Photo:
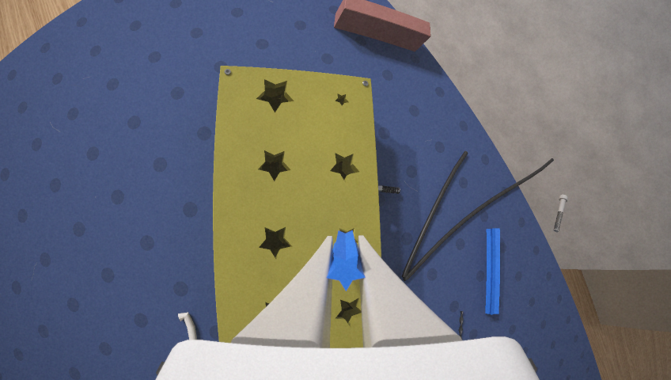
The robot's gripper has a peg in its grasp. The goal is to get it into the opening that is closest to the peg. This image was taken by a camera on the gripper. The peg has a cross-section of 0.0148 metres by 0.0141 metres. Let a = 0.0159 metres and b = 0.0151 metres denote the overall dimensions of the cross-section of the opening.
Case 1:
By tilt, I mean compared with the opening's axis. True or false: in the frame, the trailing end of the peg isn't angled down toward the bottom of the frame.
False
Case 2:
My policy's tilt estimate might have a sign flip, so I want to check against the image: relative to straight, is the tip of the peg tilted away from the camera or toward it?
The tip is tilted away from the camera.
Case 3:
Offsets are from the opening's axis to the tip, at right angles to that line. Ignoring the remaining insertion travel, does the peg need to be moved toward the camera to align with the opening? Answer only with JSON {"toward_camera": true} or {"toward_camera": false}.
{"toward_camera": false}
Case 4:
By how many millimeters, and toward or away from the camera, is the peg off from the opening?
5.5 mm toward the camera.
